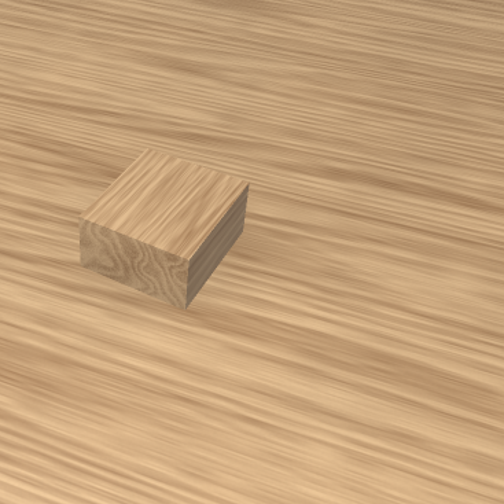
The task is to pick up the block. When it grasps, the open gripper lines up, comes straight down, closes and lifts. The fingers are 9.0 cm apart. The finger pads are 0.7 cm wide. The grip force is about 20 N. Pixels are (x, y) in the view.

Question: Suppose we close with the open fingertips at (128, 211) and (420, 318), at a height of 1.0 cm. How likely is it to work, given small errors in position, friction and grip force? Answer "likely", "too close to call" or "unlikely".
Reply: unlikely
